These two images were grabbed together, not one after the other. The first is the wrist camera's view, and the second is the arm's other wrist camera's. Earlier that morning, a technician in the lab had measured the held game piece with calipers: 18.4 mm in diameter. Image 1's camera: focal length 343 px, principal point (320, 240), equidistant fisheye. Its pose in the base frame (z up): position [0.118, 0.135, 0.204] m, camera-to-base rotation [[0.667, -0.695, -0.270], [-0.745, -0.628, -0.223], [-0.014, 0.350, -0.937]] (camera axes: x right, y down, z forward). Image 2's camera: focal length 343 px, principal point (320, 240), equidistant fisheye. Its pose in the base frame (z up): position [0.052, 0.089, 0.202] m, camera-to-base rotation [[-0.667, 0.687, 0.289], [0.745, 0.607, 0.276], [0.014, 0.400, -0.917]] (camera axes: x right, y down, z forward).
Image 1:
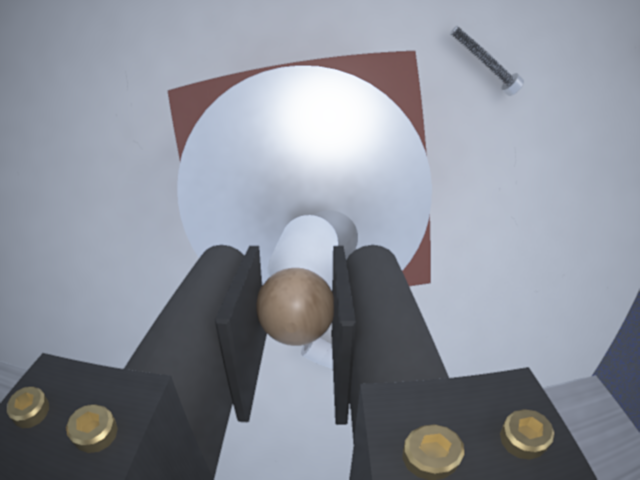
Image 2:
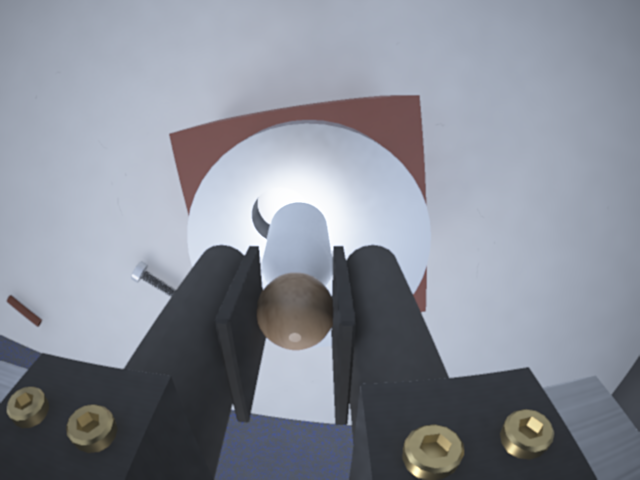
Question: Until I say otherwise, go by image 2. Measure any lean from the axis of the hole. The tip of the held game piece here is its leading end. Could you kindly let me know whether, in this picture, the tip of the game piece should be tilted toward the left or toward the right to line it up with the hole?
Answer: The tip should be tilted toward the right.
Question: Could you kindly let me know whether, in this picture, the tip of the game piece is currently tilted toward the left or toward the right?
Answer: The tip is tilted toward the left.
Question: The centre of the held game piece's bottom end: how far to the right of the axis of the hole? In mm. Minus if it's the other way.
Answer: 6.6
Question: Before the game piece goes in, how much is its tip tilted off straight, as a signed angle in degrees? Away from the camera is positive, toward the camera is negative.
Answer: -2°
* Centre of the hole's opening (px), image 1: (329, 238)
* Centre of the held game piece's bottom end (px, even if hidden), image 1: (309, 242)
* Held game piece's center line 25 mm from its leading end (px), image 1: (302, 273)
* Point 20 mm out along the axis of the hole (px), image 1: (329, 262)
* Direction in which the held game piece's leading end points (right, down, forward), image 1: [0.04, -0.31, 0.95]
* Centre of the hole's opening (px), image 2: (280, 216)
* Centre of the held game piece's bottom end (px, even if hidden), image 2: (298, 228)
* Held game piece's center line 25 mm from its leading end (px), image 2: (297, 268)
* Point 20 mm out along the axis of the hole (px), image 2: (274, 240)
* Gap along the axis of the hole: 7.5 mm
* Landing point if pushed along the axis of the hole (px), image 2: (299, 220)
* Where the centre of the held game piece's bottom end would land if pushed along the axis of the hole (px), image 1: (310, 234)
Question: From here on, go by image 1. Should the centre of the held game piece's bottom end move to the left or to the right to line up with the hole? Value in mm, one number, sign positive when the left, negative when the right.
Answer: -6.5
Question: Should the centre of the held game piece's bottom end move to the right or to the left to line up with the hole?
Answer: Right
